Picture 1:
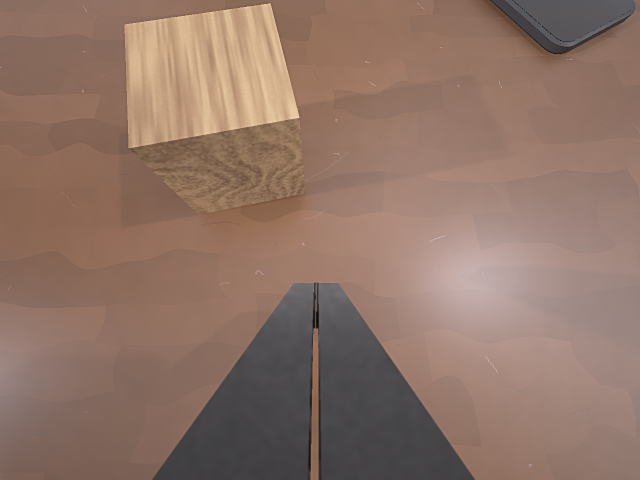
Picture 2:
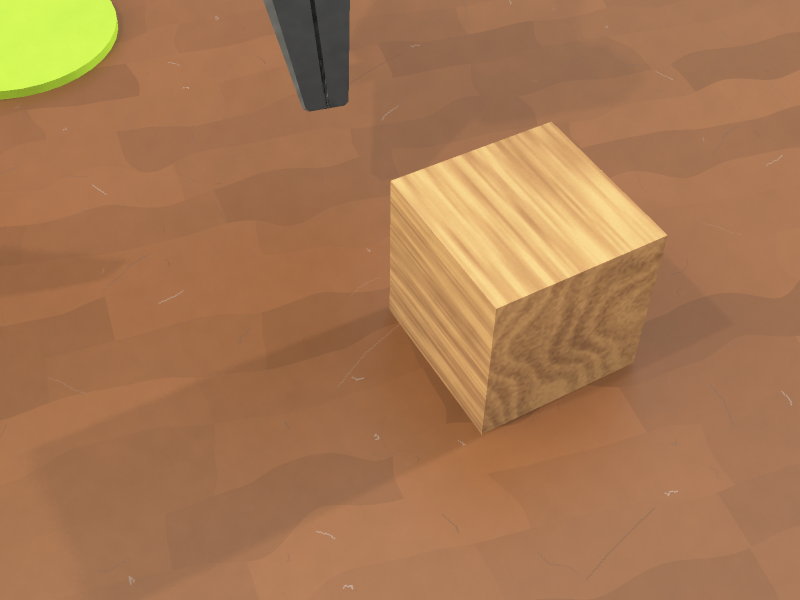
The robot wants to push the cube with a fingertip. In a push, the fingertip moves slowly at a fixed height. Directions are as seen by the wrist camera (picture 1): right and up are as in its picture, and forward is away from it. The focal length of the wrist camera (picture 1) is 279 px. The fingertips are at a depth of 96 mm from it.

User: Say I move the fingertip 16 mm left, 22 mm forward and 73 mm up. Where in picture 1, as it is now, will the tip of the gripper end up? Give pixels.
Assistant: (279, 109)

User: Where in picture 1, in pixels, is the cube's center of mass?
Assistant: (229, 122)

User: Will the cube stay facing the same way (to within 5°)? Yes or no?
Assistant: No
